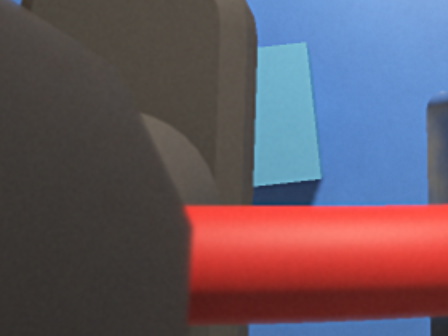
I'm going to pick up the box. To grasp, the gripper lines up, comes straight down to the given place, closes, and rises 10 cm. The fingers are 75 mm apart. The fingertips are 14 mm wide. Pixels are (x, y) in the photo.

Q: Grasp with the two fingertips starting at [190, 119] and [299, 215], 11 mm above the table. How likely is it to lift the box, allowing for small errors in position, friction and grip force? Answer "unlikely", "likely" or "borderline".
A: unlikely
